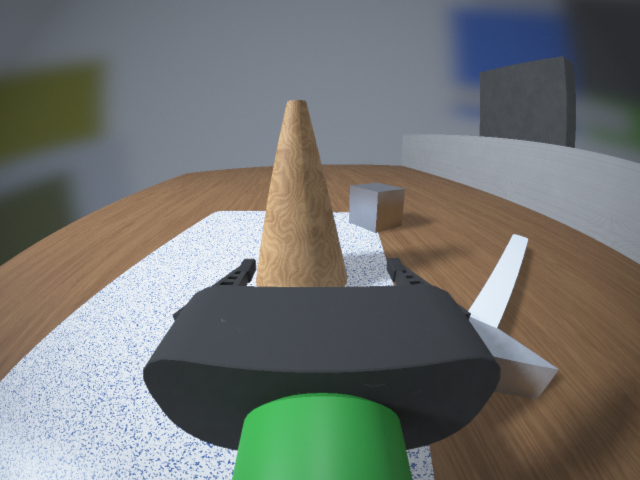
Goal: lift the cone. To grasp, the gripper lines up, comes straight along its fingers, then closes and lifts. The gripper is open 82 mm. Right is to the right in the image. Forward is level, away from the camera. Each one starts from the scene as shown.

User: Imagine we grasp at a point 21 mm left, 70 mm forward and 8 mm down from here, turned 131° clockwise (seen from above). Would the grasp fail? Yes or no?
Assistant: No

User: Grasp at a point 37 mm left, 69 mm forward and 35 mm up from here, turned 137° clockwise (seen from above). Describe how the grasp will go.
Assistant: A finger catches its edge, and pushes it aside.

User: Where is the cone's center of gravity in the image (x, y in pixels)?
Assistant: (299, 230)

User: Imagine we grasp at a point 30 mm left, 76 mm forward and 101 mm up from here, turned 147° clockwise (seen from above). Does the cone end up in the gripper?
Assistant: No.

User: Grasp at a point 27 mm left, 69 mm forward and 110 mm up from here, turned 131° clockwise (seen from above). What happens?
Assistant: The fingers miss it, and close on air.
